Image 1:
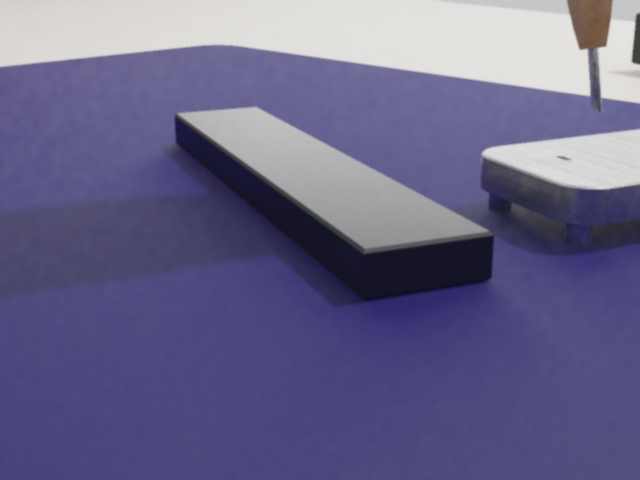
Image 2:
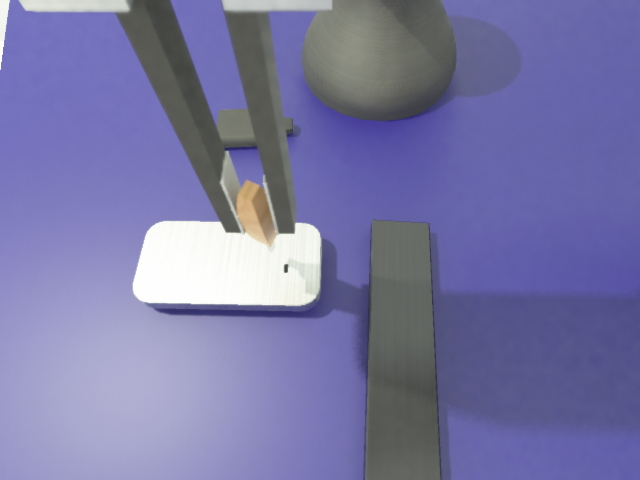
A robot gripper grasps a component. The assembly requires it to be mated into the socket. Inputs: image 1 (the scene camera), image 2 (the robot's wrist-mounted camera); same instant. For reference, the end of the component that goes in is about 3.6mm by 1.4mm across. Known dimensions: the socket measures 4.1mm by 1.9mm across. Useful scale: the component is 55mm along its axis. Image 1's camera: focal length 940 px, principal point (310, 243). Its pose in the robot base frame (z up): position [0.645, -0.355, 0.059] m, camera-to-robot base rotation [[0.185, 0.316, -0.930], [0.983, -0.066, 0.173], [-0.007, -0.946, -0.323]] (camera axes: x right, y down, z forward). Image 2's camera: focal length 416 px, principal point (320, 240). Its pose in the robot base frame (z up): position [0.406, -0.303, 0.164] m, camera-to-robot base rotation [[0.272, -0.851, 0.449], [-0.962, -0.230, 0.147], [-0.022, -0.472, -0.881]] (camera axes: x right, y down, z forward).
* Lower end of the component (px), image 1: (596, 111)
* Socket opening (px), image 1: (564, 158)
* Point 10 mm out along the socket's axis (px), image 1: (568, 110)
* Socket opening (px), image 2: (285, 268)
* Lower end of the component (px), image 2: (272, 248)
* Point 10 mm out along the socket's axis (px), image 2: (283, 257)
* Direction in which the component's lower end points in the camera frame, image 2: [0.00, 0.29, 0.96]
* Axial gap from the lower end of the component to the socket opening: 10 mm
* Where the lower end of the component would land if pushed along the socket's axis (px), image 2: (275, 260)
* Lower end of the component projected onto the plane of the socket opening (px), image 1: (592, 159)
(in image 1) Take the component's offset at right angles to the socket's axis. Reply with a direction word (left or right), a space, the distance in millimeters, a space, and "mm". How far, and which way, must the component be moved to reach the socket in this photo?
left 6 mm
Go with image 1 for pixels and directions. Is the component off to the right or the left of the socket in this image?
The right
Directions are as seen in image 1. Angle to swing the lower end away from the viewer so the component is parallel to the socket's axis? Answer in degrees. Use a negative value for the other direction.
8
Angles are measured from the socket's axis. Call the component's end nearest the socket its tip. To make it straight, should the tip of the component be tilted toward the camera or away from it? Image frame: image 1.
The tip should be tilted 8° away from the camera.
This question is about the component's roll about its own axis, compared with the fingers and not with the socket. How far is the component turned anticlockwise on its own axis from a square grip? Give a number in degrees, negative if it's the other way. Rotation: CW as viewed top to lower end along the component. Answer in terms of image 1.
-23
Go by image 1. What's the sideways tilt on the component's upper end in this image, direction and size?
Left, 8°
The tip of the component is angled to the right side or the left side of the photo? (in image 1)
It is angled to the right side.
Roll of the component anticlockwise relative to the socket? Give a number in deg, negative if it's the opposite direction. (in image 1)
-23
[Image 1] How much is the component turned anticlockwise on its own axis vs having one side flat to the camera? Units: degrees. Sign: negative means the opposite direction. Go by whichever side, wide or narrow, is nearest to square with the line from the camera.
18
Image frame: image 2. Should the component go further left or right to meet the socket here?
right
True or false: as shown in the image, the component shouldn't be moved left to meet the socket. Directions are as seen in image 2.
True
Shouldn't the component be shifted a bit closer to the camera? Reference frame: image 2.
Yes
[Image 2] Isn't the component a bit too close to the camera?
No
